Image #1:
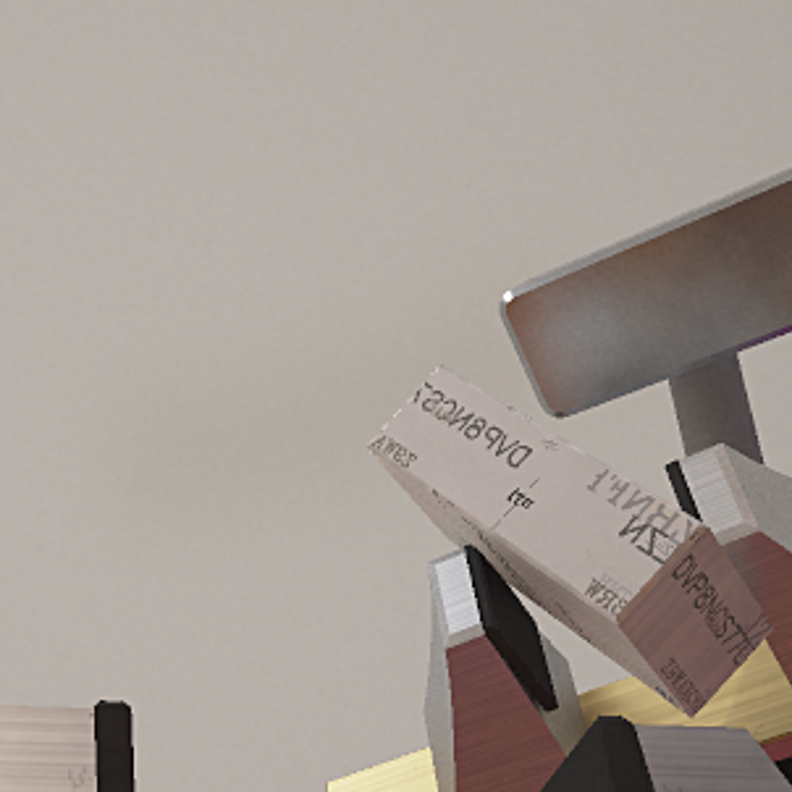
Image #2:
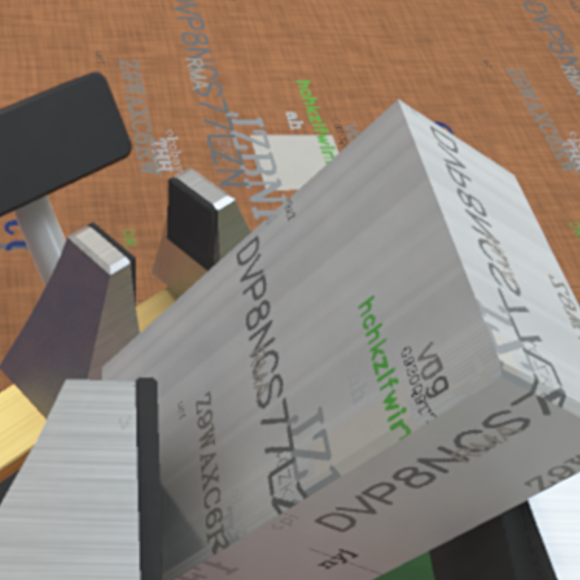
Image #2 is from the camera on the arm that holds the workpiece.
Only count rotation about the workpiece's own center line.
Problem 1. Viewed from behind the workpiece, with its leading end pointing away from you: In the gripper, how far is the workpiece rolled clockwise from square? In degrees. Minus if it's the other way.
31
